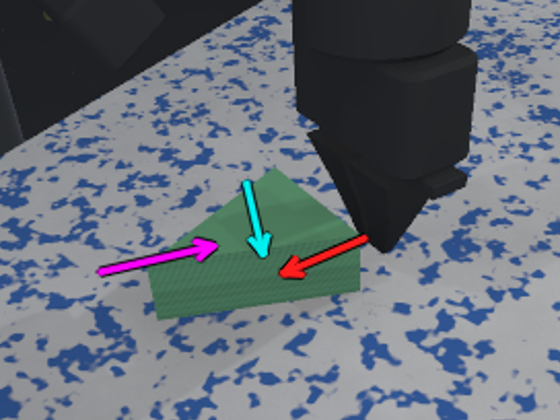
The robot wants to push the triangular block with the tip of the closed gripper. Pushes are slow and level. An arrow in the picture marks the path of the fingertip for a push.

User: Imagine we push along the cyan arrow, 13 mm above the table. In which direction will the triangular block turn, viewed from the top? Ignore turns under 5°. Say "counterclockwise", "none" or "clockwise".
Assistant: clockwise
